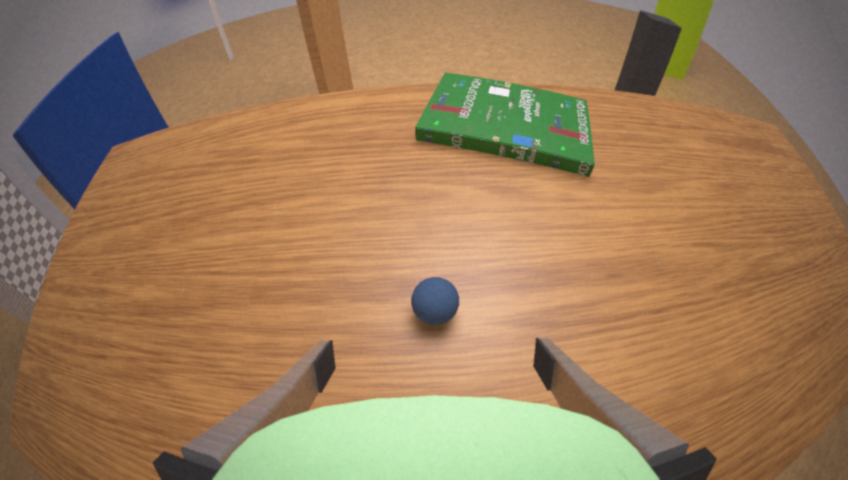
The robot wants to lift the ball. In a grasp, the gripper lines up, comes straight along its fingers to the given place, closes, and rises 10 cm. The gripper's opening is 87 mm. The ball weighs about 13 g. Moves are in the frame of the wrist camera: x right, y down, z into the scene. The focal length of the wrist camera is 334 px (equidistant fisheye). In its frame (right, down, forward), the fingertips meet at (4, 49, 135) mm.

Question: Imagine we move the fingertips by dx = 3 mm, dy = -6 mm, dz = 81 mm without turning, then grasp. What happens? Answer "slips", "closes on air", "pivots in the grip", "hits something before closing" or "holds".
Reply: closes on air
